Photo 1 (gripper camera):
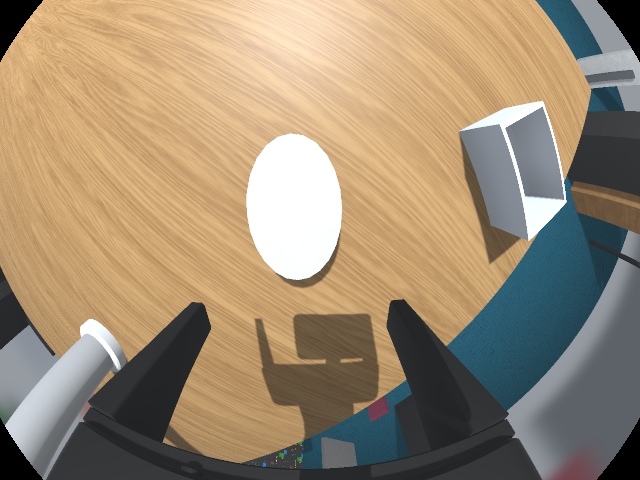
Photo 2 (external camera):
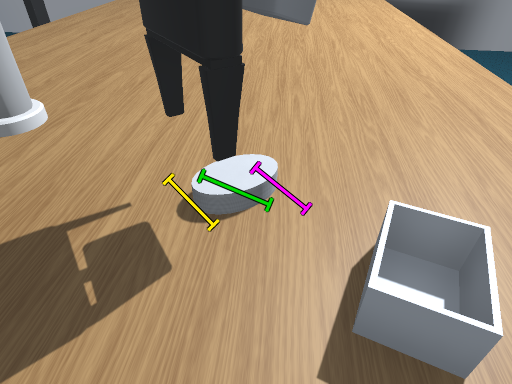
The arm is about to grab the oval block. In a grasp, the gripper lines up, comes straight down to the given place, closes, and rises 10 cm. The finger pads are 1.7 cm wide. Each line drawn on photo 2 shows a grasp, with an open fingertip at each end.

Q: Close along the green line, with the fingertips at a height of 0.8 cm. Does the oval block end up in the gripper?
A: Yes.

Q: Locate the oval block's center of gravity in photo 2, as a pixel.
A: (236, 182)
